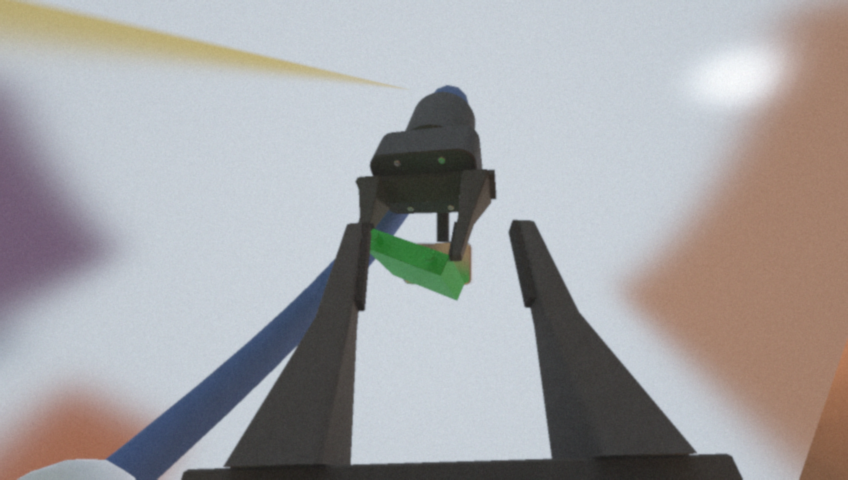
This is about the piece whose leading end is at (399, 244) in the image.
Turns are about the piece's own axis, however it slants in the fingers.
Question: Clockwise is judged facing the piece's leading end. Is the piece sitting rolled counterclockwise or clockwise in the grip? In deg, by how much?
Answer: 19° clockwise
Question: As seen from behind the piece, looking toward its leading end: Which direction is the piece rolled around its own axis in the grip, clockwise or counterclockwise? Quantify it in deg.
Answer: 19° counterclockwise
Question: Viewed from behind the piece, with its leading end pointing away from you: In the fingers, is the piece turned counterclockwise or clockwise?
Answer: Counterclockwise
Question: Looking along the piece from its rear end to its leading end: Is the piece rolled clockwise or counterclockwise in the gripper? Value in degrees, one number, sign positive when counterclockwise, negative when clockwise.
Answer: 19
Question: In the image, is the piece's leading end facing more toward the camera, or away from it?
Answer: Toward
